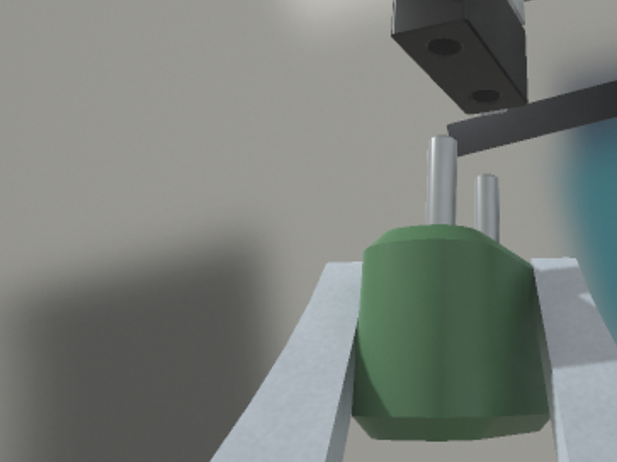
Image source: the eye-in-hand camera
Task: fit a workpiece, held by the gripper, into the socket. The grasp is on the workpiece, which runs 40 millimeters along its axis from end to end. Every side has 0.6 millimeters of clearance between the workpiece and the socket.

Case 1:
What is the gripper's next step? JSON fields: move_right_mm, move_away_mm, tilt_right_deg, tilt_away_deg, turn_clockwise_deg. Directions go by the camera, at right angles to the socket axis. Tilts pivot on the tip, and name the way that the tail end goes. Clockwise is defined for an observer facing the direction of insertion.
{"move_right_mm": -0.1, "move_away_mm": -0.2, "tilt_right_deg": 0, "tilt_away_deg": 0, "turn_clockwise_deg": 0}

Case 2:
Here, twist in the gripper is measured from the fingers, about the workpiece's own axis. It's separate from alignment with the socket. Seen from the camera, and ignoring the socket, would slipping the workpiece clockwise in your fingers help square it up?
Yes
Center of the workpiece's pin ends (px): (466, 159)
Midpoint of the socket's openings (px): (466, 75)
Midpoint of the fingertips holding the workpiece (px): (452, 272)
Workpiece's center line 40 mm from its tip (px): (464, 431)
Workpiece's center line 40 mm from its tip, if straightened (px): (465, 431)
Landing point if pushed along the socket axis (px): (466, 75)
